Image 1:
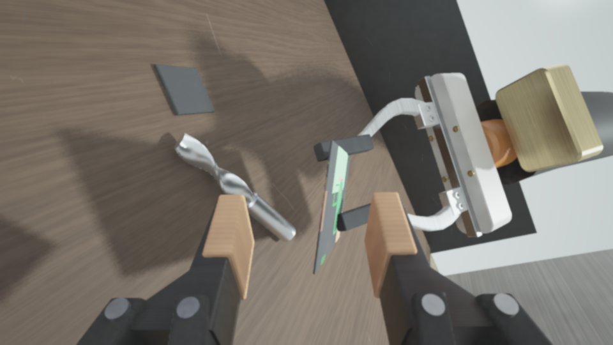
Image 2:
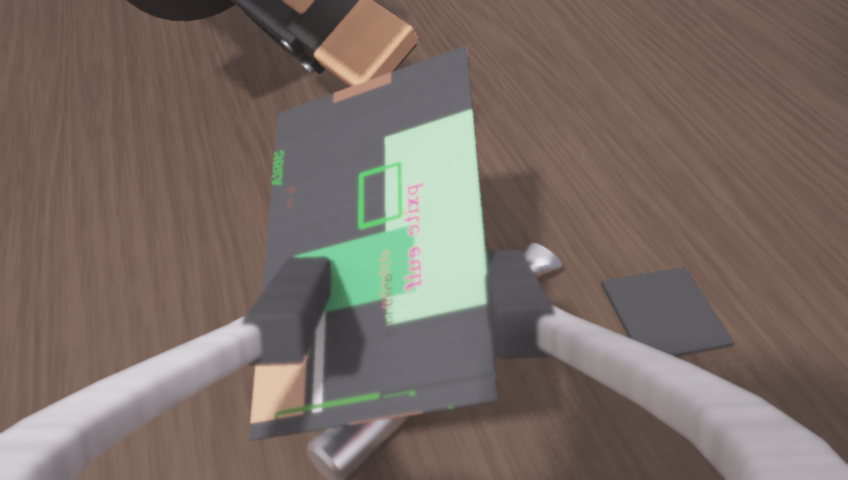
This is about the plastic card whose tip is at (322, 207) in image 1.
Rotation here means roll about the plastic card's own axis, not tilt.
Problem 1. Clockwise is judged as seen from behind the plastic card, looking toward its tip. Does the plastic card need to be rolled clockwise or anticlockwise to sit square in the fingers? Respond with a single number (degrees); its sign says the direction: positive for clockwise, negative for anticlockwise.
24
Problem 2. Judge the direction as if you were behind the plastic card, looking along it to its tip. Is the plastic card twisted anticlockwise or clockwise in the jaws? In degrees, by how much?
24 degrees anticlockwise
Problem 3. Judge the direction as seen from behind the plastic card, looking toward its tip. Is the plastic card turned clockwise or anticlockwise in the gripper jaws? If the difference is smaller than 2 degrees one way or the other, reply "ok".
Anticlockwise
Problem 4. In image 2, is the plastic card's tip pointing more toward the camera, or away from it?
Away
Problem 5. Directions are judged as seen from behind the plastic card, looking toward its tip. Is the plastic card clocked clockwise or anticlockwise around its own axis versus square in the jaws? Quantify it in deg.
24 degrees anticlockwise
